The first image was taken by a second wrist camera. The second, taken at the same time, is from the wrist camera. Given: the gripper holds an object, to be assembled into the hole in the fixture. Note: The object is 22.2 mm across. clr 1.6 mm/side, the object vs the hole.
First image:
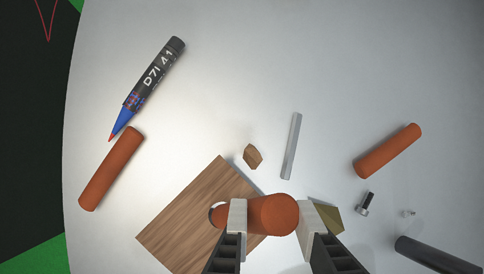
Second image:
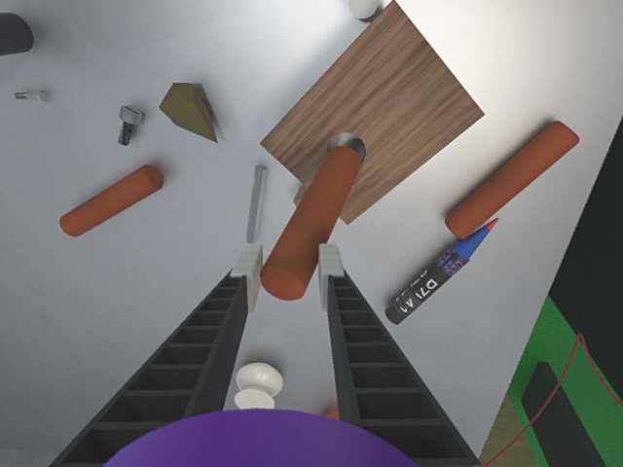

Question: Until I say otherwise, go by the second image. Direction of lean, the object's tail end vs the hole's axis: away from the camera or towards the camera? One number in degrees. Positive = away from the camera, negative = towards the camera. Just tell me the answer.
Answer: +14
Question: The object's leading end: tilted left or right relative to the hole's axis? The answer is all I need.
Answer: Right
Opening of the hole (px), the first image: [222, 215]
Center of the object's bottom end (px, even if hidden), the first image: [223, 216]
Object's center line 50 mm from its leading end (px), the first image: [244, 216]
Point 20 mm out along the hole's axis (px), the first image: [222, 221]
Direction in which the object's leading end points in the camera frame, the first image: [-0.34, 0.29, 0.89]
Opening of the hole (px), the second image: [346, 152]
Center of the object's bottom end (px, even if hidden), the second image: [344, 159]
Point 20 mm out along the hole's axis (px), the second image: [345, 163]
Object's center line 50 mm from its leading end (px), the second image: [318, 210]
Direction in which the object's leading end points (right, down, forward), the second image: [0.34, -0.67, 0.66]
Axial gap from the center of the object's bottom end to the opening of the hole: 10.0 mm
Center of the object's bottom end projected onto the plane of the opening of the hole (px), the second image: [344, 154]
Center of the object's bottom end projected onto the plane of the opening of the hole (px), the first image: [223, 214]
